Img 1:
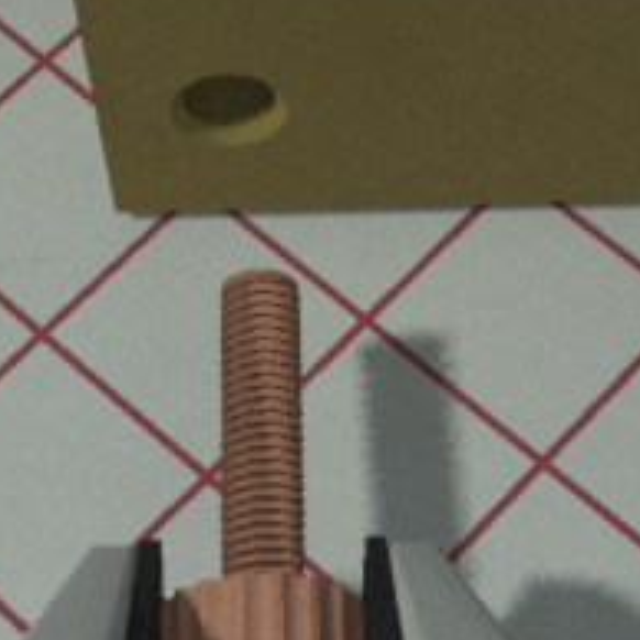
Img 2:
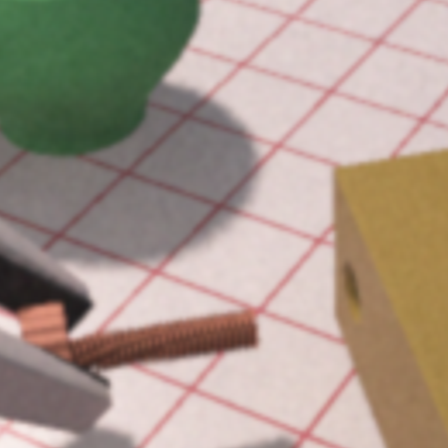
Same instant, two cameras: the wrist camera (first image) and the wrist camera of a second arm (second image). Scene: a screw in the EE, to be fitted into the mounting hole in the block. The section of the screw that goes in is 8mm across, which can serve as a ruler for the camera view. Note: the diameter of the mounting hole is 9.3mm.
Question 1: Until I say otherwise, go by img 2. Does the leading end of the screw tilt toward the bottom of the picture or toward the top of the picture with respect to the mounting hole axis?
down
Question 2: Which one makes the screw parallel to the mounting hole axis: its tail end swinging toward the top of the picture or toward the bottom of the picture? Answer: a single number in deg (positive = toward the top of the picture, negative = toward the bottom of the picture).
-2
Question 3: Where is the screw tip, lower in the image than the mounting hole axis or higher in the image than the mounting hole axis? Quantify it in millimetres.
3 mm lower
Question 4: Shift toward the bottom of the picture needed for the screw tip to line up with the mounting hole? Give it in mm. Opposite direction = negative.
-3
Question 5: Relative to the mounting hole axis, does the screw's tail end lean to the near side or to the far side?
near side
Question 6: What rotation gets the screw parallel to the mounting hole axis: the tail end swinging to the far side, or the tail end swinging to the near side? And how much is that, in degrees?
2° to the far side
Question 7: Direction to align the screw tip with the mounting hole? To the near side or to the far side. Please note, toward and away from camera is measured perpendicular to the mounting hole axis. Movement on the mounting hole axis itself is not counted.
far side
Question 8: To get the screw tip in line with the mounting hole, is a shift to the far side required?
yes
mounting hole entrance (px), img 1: (228, 111)
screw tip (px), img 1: (260, 288)
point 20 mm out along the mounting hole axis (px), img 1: (229, 286)
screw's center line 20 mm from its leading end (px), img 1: (262, 471)
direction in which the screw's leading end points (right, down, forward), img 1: [-0.01, -0.93, 0.36]
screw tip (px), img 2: (255, 328)
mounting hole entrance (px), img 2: (351, 291)
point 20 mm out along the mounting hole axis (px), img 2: (247, 310)
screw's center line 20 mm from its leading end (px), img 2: (146, 344)
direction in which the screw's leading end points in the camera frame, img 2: [0.96, -0.13, 0.24]
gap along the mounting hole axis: 19 mm
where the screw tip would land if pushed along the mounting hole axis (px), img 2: (356, 309)
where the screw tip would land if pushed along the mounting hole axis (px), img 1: (258, 121)
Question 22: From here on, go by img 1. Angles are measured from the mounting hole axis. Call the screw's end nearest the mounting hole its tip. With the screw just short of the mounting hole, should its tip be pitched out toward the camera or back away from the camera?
Out toward the camera
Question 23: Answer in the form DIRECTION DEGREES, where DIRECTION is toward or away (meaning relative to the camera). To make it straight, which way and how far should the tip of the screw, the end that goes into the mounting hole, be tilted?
toward 3
